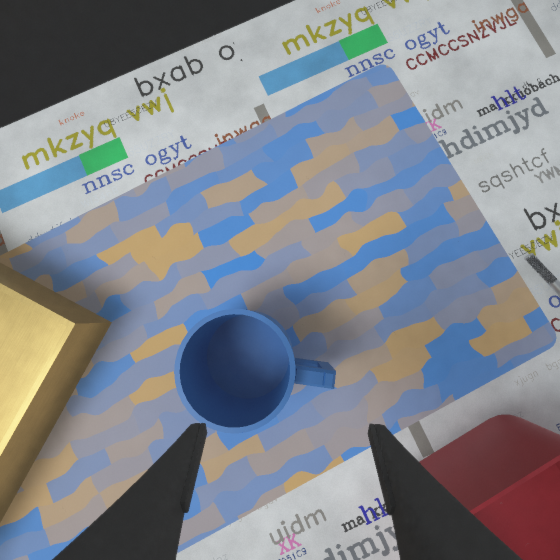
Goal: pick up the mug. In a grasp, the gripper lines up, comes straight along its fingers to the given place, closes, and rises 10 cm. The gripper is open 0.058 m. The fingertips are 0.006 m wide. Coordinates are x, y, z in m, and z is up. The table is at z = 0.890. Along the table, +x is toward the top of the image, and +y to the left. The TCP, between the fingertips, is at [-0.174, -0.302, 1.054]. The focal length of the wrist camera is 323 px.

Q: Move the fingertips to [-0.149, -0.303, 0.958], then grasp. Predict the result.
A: It's held firmly, and lifts cleanly.

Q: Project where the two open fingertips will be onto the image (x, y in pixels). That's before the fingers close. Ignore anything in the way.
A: [245, 338] and [333, 338]

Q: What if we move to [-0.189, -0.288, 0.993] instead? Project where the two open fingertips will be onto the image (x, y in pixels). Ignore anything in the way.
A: [209, 417] and [315, 418]

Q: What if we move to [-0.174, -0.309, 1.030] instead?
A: [236, 408] and [370, 409]

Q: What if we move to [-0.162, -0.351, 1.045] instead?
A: [339, 387] and [489, 388]

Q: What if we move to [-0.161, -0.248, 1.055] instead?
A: [61, 390] and [219, 391]

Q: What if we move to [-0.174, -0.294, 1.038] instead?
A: [198, 413] and [339, 414]

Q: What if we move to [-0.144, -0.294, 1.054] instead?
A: [189, 343] and [346, 343]

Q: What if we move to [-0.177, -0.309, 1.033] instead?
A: [237, 417] and [374, 417]
